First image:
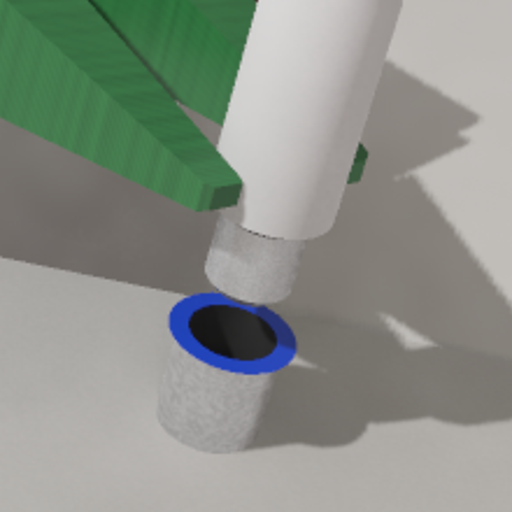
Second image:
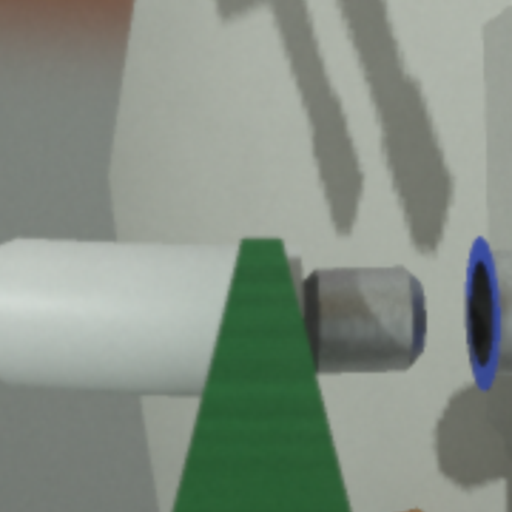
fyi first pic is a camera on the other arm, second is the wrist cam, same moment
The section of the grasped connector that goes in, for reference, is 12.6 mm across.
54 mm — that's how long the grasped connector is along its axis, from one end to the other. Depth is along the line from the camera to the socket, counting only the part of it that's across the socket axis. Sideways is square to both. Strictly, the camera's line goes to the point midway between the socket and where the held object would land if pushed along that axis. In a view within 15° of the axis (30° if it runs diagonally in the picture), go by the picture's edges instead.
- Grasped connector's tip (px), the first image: [245, 287]
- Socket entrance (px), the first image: [233, 332]
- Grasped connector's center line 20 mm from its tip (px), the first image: [281, 164]
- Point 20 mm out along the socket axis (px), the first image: [268, 211]
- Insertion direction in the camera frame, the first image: [-0.27, 0.91, 0.32]
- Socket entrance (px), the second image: [481, 313]
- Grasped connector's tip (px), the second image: [420, 318]
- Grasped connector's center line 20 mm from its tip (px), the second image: [248, 321]
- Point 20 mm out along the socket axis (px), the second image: [312, 320]
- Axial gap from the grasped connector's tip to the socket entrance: 7.4 mm
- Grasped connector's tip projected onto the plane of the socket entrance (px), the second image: [481, 314]
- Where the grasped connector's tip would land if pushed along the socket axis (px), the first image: [232, 331]
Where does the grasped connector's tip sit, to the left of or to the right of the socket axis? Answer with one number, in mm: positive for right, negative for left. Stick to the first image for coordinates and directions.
-0.1
